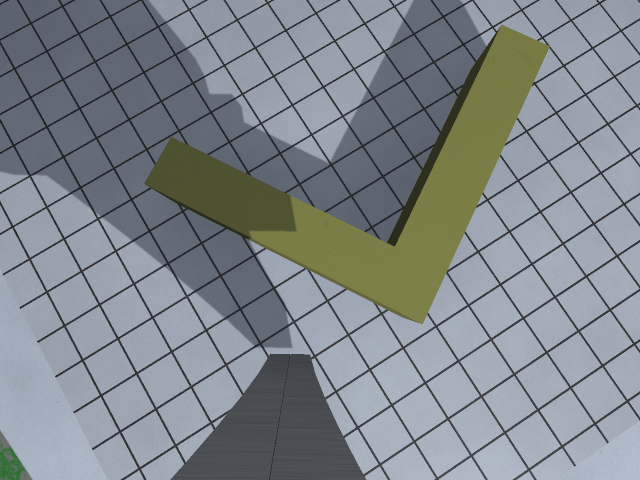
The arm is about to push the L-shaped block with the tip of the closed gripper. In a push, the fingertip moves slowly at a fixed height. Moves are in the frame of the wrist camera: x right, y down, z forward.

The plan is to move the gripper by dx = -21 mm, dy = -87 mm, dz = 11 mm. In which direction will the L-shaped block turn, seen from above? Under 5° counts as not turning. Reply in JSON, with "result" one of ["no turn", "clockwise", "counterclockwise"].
{"result": "clockwise"}

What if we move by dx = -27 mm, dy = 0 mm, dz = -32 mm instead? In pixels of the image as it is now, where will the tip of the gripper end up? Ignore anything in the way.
(177, 406)

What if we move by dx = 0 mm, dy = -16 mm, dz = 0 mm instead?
(290, 321)

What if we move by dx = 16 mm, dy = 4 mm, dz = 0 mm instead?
(336, 377)
